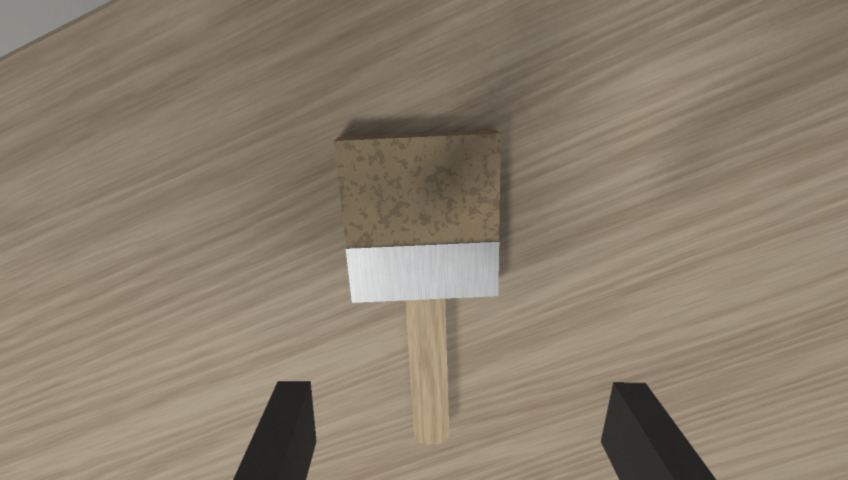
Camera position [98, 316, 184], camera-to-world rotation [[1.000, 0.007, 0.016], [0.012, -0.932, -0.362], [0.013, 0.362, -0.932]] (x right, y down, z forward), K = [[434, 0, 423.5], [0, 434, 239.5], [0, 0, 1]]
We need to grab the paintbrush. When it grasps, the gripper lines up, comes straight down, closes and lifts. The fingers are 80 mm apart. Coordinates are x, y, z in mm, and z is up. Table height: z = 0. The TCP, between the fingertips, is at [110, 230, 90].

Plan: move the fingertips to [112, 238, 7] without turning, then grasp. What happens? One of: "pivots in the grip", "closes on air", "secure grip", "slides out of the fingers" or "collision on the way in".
collision on the way in

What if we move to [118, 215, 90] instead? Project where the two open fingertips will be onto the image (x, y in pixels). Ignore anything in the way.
[346, 449] and [623, 449]
